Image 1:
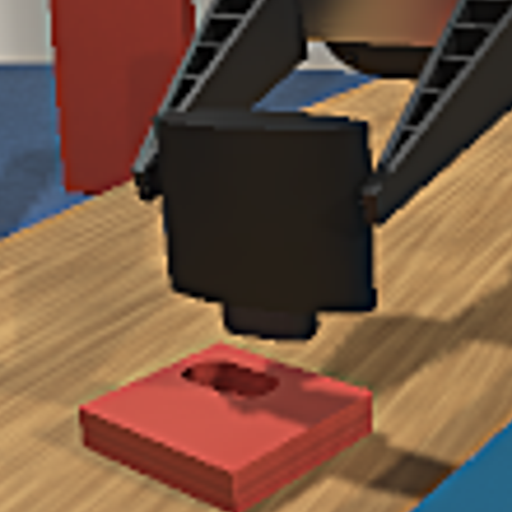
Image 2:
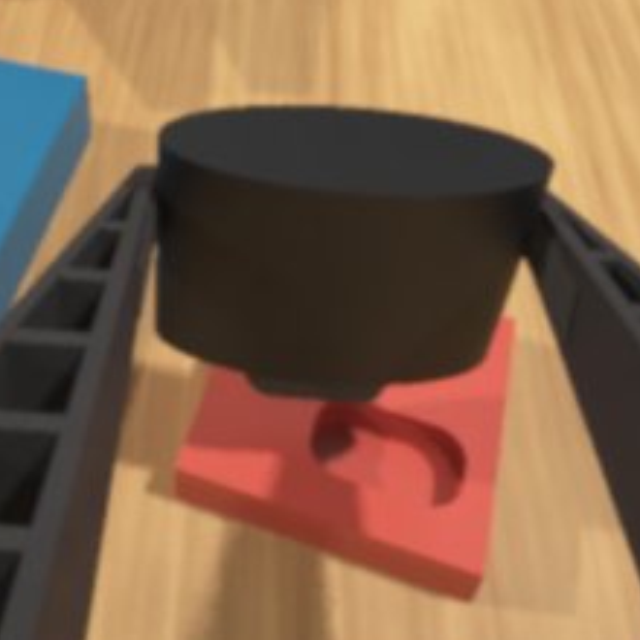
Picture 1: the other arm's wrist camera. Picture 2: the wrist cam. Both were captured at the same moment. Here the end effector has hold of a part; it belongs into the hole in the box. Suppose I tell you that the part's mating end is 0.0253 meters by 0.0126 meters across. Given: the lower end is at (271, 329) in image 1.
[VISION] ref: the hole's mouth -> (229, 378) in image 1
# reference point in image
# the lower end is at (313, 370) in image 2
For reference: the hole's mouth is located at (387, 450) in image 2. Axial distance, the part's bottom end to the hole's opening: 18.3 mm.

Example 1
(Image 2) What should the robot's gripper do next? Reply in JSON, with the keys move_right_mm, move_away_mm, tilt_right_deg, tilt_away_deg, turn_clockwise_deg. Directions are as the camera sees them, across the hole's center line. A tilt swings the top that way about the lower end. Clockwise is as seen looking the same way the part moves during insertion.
{"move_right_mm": 16.1, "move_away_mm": -0.2, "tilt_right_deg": 0, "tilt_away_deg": -3, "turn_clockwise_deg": 15}
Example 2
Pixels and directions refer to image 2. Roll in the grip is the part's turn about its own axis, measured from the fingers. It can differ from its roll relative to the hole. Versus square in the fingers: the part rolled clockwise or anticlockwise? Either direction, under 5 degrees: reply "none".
none
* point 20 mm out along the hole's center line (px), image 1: (226, 310)
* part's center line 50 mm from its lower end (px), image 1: (257, 140)
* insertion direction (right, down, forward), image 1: [0.02, 0.91, 0.42]
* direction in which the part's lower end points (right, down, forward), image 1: [0.05, 0.89, 0.45]
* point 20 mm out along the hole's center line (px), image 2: (404, 393)
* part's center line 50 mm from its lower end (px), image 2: (350, 173)
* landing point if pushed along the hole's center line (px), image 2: (304, 422)
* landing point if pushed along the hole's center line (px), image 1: (274, 393)
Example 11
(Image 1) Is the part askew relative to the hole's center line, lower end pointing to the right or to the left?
right
